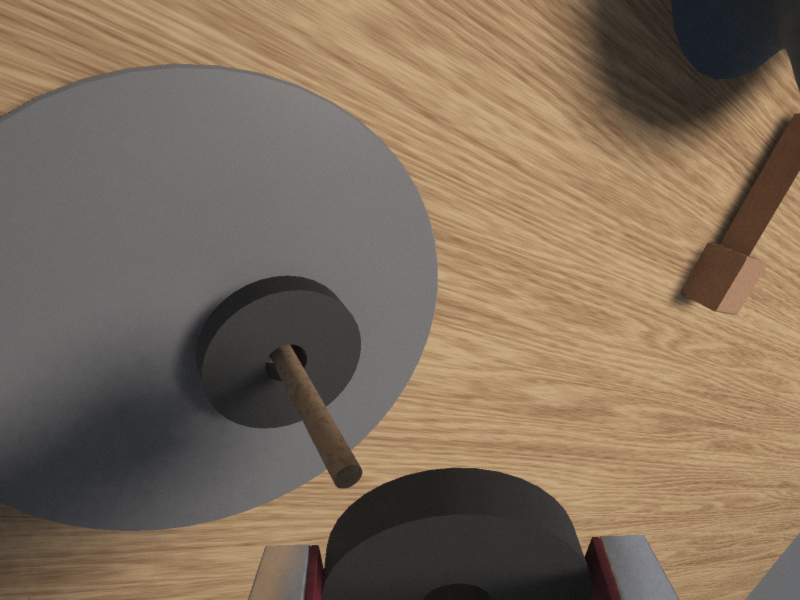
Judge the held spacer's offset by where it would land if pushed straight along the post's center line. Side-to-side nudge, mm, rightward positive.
-9 mm

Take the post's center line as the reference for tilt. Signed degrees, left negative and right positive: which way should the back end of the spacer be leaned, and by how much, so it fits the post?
+23.8°

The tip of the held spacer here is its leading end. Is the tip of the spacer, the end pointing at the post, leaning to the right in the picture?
Yes

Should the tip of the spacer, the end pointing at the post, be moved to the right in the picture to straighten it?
No

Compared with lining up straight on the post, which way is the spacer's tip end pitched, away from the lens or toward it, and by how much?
Away from the lens, 10.0°

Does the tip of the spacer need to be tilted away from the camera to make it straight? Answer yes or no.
no
